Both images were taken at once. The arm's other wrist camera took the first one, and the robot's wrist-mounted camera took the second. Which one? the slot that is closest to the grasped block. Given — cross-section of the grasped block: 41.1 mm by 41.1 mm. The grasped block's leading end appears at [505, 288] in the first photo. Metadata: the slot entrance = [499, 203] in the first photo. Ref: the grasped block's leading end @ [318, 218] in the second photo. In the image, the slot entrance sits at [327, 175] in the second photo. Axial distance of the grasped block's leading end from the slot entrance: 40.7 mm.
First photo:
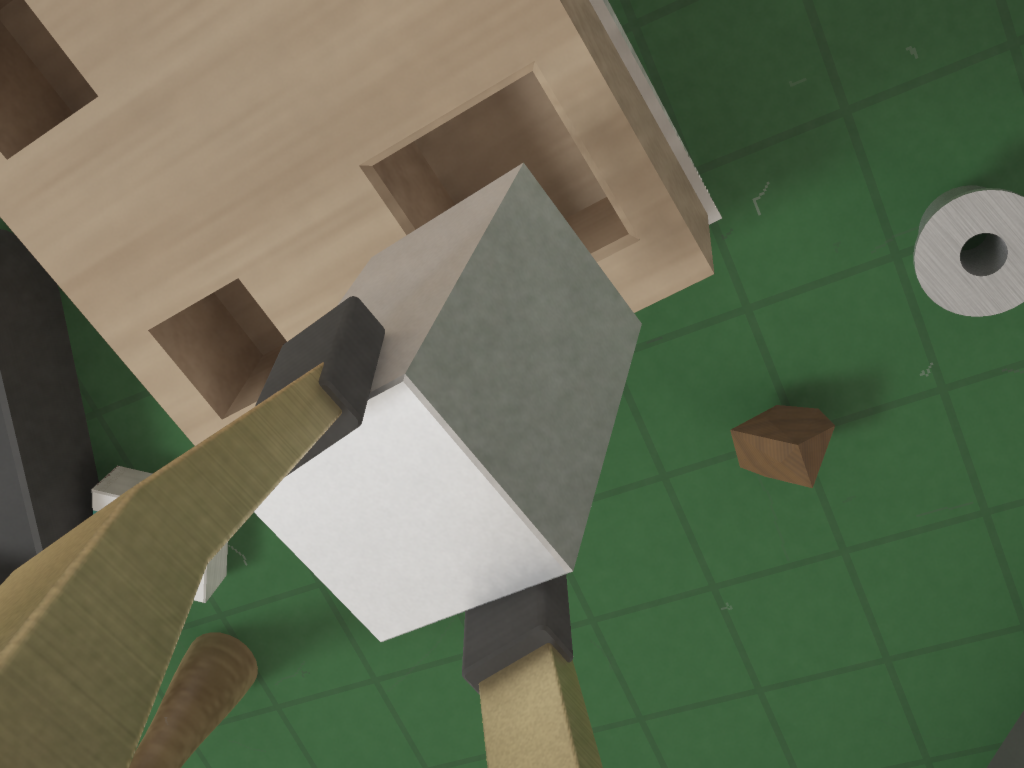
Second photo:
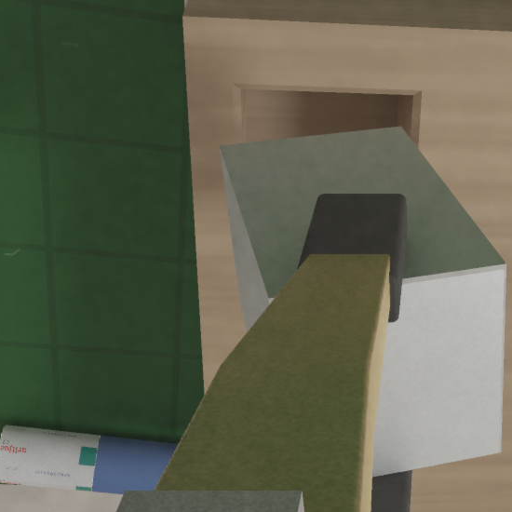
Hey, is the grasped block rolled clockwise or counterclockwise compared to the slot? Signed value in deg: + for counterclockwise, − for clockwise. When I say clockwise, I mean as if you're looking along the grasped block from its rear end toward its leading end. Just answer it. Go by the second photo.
5
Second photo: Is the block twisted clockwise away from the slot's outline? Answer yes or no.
No
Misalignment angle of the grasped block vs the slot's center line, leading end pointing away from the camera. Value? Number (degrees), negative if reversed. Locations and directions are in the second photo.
0
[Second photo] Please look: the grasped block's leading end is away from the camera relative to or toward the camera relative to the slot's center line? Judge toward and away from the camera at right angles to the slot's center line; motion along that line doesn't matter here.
toward
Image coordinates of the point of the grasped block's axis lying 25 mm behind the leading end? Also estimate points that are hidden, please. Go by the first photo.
[473, 354]
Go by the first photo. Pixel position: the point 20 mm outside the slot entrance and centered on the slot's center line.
[489, 235]
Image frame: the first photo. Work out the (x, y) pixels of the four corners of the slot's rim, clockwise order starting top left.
[370, 168], [531, 73], [628, 237], [471, 317]
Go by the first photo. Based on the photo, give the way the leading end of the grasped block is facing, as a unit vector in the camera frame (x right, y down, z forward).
[0.24, -0.57, 0.79]
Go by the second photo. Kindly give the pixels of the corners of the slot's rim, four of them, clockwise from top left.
[240, 91], [414, 97], [404, 251], [245, 249]
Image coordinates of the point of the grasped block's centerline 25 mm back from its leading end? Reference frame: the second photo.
[340, 265]
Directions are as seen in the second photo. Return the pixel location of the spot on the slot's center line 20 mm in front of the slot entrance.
[329, 205]
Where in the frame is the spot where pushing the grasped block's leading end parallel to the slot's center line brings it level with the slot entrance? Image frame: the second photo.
[313, 155]
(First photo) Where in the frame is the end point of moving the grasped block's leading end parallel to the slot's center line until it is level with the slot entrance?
[525, 215]
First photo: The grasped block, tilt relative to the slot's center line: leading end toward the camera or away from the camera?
toward
